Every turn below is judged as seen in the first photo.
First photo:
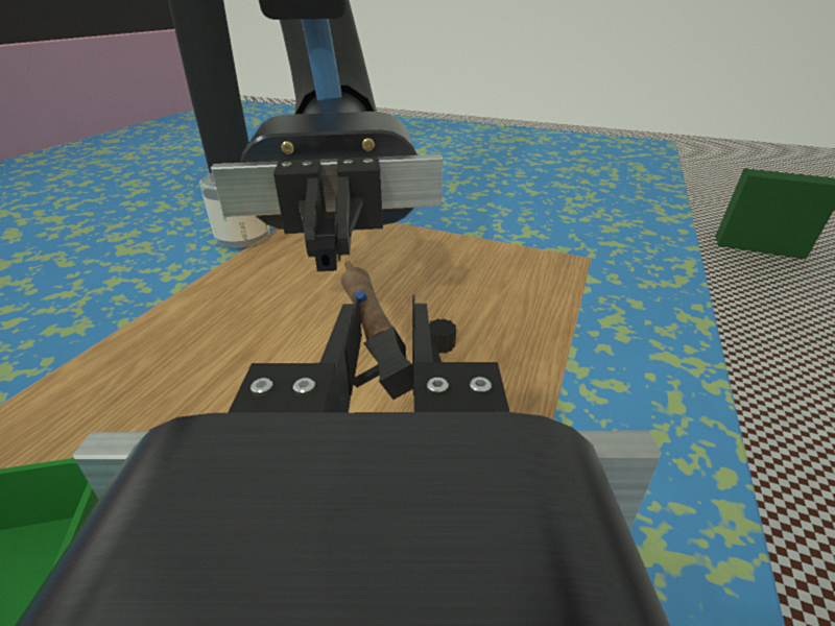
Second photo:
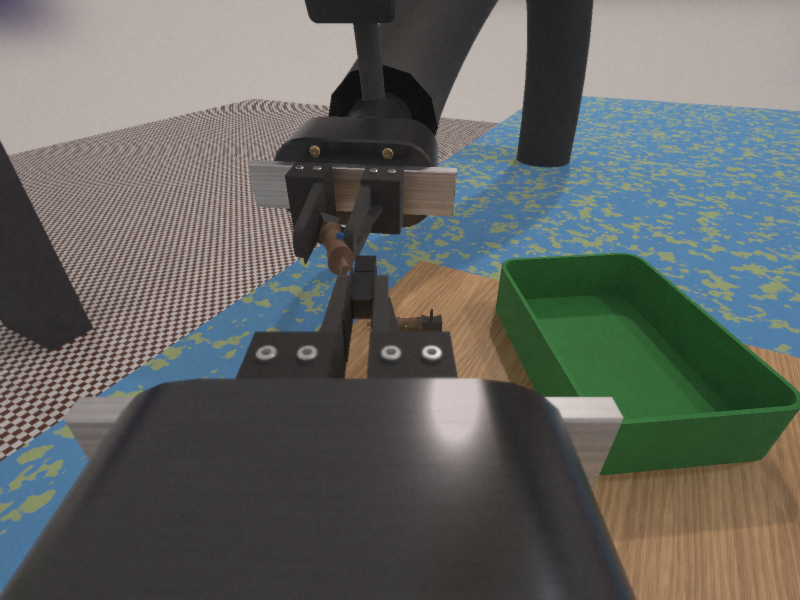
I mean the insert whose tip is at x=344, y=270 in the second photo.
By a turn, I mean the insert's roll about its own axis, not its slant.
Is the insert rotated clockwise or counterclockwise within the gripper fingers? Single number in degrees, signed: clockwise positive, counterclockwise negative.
-20.2
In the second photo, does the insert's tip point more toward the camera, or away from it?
Toward
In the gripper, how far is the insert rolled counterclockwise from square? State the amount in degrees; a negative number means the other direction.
20.2
